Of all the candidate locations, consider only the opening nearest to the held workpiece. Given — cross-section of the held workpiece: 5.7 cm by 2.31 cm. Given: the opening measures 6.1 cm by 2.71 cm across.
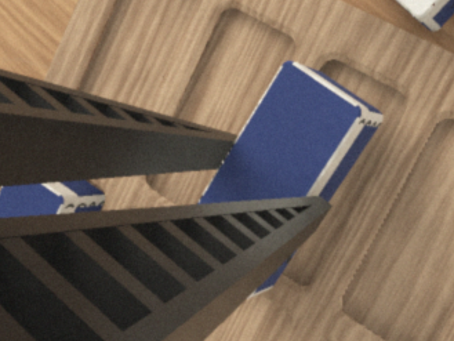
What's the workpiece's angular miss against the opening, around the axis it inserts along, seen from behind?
6 degrees clockwise

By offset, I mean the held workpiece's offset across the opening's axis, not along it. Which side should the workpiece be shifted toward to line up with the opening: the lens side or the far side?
the lens side

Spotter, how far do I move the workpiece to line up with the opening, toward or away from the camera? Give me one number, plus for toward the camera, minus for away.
+3.4 mm

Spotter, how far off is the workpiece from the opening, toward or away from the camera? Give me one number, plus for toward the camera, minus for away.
-3.4 mm

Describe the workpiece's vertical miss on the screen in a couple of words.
Too far down

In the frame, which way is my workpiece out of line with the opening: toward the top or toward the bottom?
bottom
